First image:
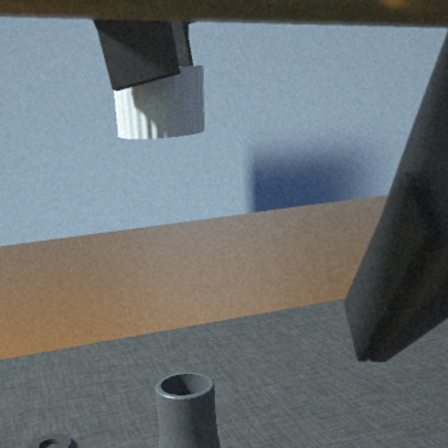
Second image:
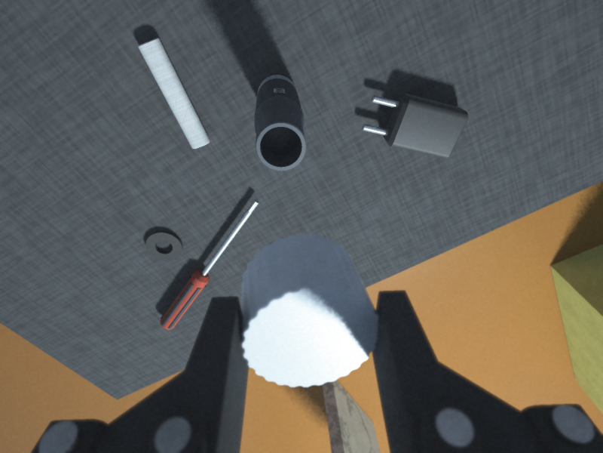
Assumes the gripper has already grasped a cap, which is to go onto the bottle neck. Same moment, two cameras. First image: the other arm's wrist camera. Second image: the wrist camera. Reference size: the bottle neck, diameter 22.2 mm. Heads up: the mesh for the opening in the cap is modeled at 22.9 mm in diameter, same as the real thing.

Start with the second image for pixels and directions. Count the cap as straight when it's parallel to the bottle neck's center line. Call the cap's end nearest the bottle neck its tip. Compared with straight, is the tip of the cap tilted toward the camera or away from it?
The tip is tilted 2° away from the camera.
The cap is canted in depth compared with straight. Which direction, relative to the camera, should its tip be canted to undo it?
Toward the camera
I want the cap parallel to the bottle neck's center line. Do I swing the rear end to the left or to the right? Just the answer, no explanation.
left
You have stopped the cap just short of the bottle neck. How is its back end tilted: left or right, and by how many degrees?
Right, 4°
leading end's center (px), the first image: [161, 133]
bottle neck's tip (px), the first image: [184, 384]
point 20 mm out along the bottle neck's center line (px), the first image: [180, 334]
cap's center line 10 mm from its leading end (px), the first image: [159, 97]
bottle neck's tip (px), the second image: [281, 147]
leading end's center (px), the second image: [299, 282]
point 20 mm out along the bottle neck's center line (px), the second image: [282, 165]
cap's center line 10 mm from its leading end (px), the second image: [306, 313]
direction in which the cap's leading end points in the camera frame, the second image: [-0.15, -0.50, 0.85]
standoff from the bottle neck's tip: 87.4 mm
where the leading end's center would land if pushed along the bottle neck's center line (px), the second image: [286, 148]
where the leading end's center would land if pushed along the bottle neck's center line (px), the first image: [182, 386]
